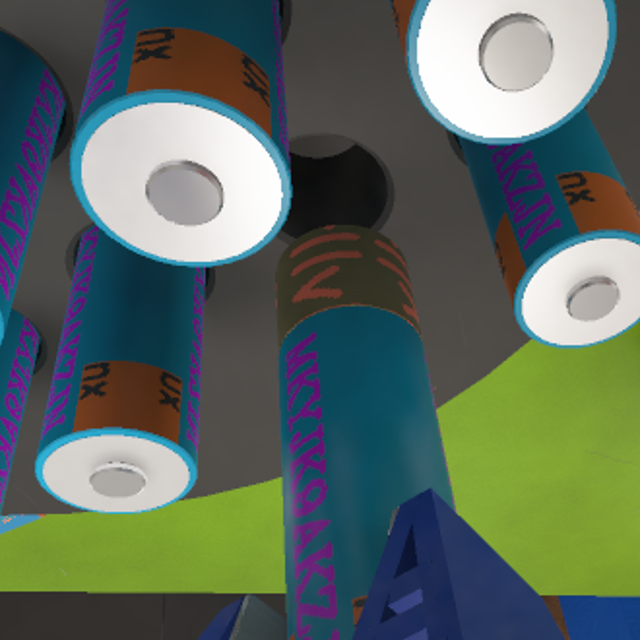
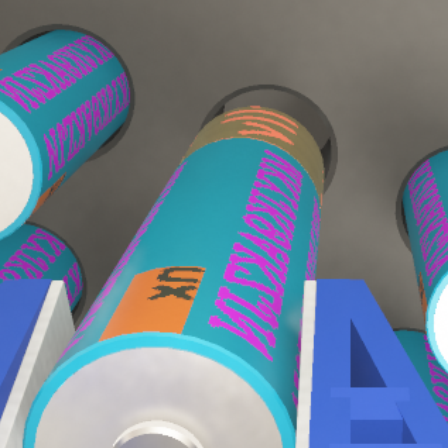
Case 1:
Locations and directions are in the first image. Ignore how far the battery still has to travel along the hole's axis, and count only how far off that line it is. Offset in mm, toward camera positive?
-2 mm
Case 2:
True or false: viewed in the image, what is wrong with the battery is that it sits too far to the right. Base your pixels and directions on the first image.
True
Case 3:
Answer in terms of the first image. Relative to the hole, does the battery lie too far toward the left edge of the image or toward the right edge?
It lies too far toward the right edge.
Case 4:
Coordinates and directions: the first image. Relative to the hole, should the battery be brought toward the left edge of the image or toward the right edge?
It should be brought toward the left edge.
